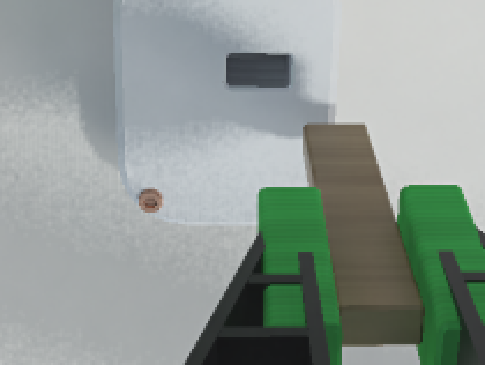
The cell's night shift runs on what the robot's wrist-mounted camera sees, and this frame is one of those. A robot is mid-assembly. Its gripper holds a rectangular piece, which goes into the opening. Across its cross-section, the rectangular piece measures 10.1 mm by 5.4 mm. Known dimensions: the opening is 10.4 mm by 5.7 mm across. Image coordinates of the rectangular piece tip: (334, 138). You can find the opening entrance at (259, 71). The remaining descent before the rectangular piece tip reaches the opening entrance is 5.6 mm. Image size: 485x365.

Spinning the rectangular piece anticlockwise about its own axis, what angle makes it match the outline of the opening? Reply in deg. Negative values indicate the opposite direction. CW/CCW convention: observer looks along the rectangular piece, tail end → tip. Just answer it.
-2
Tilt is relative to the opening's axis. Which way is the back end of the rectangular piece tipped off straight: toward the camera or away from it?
The back end is tipped toward the camera.
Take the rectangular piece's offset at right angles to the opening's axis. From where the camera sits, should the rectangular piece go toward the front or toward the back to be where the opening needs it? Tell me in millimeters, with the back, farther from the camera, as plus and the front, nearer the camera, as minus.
-11 mm
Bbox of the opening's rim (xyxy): [226, 54, 292, 88]
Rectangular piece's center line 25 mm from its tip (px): (350, 204)
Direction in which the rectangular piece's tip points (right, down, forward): [-0.01, -0.44, 0.90]
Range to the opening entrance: 18.9 cm
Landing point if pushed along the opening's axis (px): (331, 124)
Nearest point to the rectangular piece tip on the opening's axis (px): (260, 84)
